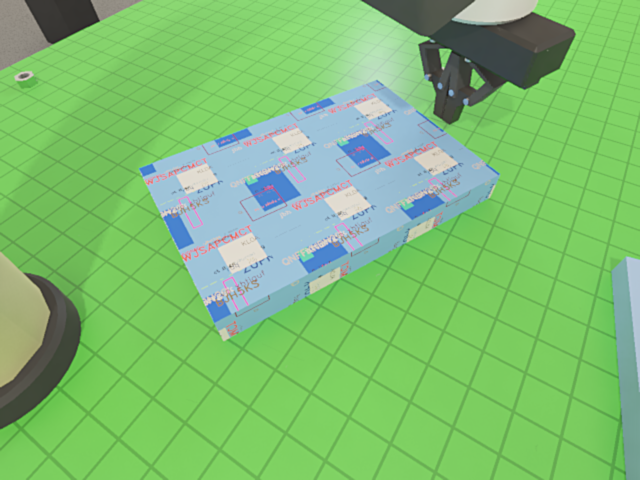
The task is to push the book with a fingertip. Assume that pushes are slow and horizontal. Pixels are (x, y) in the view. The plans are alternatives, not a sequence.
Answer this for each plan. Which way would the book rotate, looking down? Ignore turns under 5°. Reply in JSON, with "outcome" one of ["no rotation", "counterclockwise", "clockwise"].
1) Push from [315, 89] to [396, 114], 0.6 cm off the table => {"outcome": "clockwise"}
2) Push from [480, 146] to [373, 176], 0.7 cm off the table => {"outcome": "no rotation"}
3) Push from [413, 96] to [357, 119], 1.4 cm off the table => {"outcome": "counterclockwise"}
